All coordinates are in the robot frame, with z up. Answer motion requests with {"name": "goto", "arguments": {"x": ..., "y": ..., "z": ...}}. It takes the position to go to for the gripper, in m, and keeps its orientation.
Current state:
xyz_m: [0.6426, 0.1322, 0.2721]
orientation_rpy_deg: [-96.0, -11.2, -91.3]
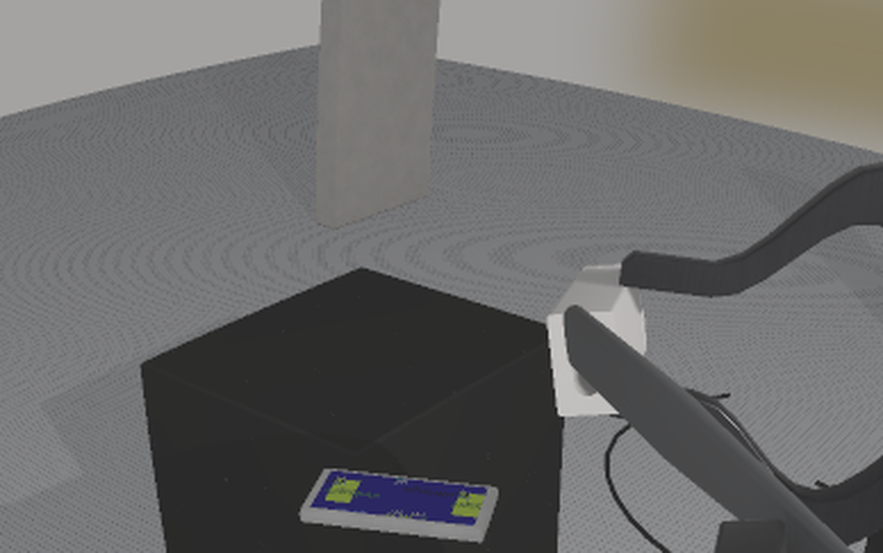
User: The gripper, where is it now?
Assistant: [0.6426, 0.1322, 0.2721]
